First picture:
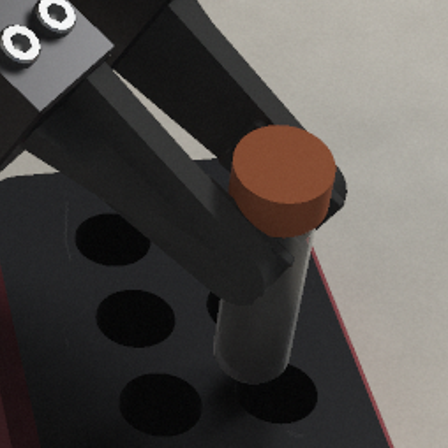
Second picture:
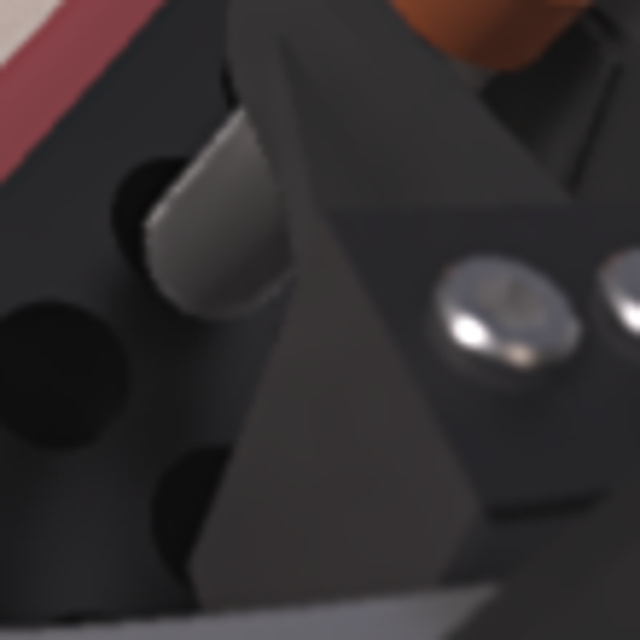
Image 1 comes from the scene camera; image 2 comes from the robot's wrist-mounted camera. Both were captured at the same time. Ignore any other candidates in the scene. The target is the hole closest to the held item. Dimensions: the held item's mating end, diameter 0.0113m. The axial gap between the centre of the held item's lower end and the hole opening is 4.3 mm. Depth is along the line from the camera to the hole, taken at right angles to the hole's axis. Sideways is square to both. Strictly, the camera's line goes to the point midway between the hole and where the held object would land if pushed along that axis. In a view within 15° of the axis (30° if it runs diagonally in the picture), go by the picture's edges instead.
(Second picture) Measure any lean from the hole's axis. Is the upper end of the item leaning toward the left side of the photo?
No

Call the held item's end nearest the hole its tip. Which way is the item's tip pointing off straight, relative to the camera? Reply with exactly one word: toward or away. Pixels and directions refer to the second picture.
toward

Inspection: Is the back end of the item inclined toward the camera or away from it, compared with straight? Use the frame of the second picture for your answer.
The back end is inclined 8° away from the camera.

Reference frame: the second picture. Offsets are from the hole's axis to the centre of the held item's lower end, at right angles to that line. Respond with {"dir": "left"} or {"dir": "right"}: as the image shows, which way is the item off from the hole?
{"dir": "right"}

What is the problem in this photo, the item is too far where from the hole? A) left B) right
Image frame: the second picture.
B

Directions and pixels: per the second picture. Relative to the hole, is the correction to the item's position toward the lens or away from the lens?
Away from the lens

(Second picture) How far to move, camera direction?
3.8 mm away from the camera.
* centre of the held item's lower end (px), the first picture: (250, 354)
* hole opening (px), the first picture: (276, 391)
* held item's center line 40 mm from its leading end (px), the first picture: (281, 182)
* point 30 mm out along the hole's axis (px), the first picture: (300, 245)
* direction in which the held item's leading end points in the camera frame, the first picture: [-0.02, 0.70, 0.72]
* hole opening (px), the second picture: (180, 224)
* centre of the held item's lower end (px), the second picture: (205, 260)
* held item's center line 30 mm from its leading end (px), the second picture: (406, 40)
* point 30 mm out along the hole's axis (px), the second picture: (327, 33)
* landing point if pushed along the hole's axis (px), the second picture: (186, 282)
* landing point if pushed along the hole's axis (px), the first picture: (247, 374)
